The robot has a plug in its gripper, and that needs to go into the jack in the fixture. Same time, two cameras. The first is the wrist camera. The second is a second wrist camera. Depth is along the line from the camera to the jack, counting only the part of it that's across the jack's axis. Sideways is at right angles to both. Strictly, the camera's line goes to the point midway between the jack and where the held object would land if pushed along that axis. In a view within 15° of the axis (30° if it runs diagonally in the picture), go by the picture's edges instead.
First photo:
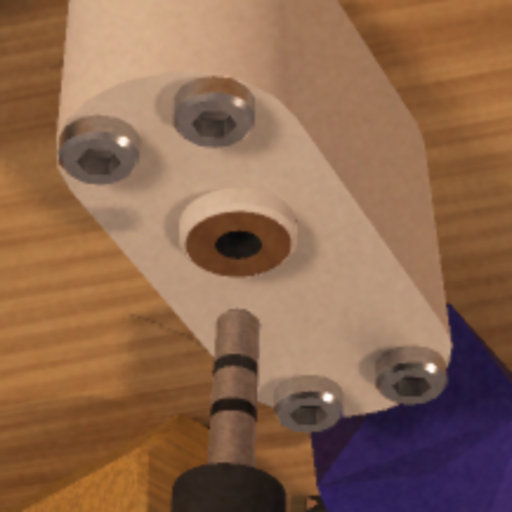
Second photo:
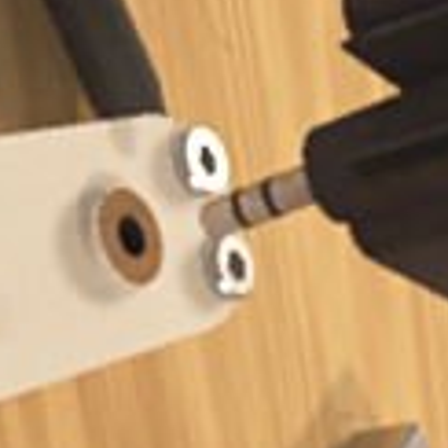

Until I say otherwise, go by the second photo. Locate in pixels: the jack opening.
(131, 236)
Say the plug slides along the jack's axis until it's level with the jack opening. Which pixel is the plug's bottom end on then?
(144, 241)
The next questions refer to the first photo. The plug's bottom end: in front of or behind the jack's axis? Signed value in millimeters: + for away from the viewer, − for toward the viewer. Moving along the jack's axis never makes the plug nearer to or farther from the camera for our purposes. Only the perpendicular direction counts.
-2
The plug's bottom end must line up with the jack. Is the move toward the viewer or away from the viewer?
away
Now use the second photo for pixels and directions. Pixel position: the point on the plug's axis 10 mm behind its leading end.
(293, 189)
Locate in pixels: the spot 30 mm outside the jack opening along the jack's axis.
(397, 157)
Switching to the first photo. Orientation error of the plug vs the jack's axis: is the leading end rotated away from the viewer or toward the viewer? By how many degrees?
0 degrees
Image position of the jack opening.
(238, 244)
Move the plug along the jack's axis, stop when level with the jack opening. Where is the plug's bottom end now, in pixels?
(237, 231)
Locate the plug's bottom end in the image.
(238, 317)
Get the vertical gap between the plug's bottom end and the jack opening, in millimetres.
8 mm
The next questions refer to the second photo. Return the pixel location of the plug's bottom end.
(207, 222)
